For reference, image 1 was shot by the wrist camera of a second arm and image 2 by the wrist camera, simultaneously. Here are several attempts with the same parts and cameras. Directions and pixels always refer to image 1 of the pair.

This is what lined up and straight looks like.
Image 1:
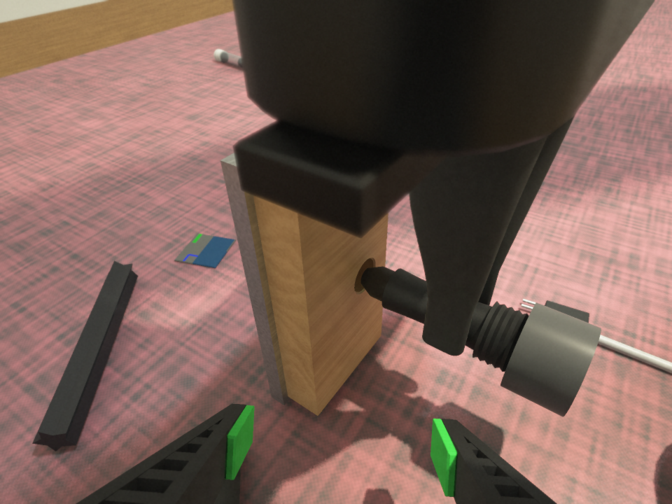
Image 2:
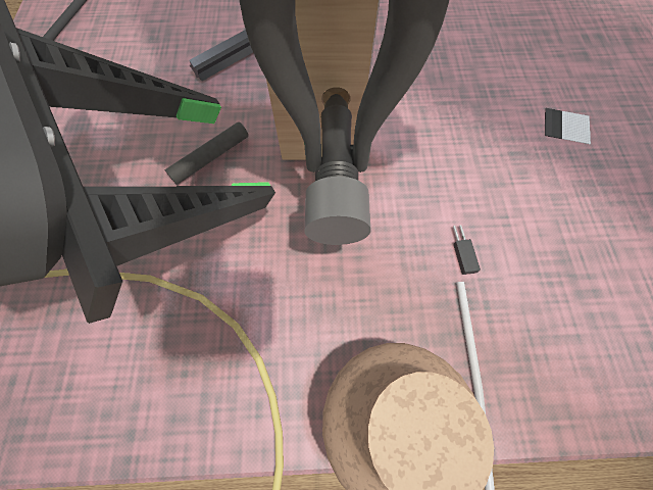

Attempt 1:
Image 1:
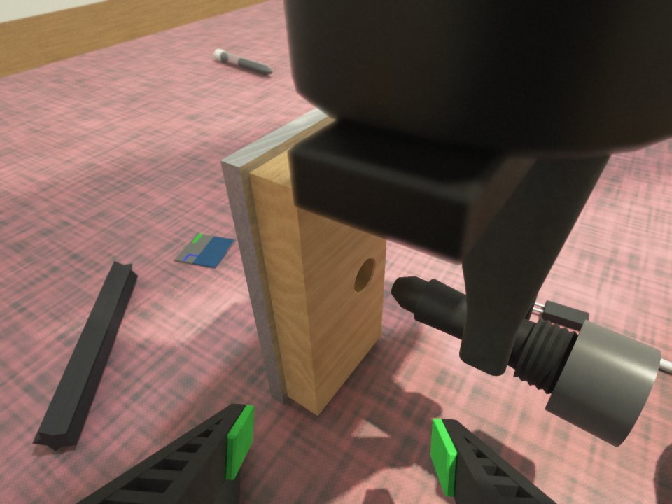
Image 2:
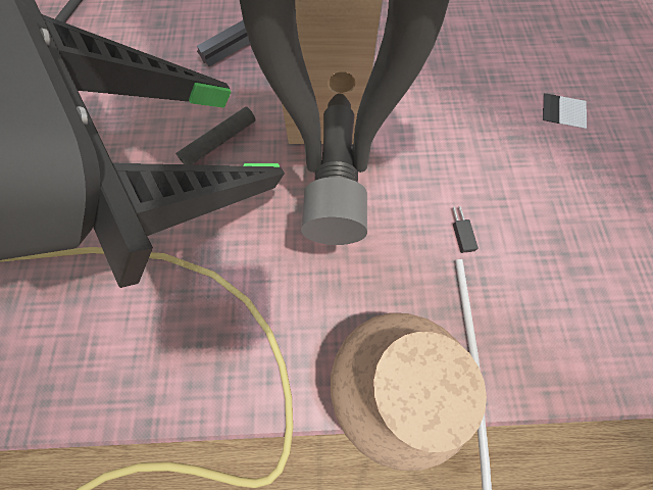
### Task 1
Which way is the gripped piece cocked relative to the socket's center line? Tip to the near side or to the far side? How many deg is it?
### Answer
far side, 2°
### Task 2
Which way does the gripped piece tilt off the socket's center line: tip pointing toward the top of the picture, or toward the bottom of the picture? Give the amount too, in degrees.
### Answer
up, 1°
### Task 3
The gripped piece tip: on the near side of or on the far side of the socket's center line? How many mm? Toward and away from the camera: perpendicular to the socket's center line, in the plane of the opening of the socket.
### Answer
near side, 3.0 mm

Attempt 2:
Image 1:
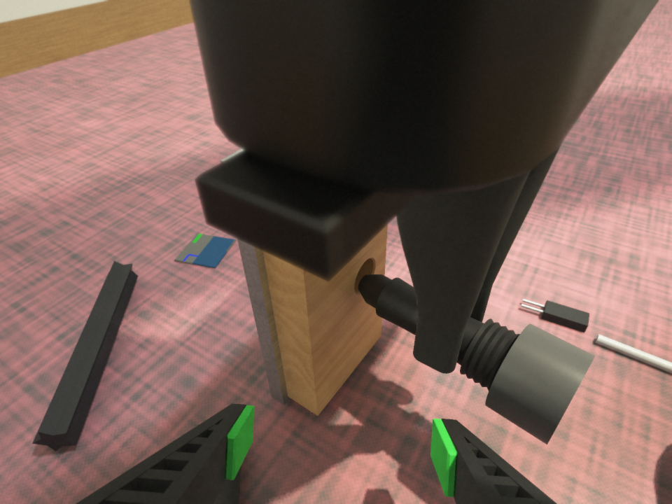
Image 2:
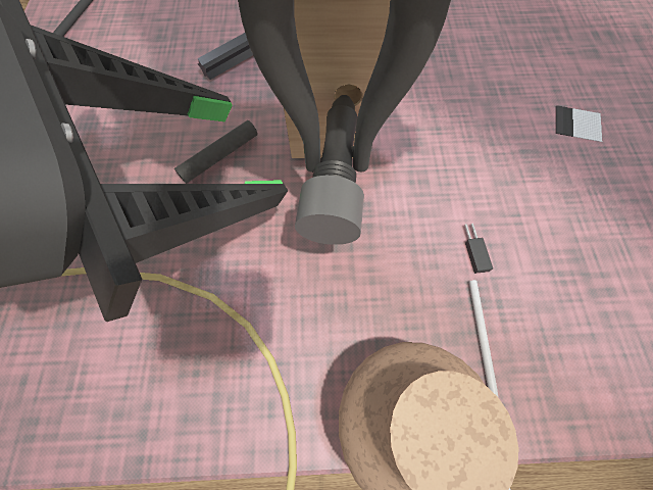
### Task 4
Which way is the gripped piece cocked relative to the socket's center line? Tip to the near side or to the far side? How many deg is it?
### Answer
far side, 5°
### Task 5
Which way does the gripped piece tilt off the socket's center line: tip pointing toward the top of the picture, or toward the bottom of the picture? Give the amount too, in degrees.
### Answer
up, 5°
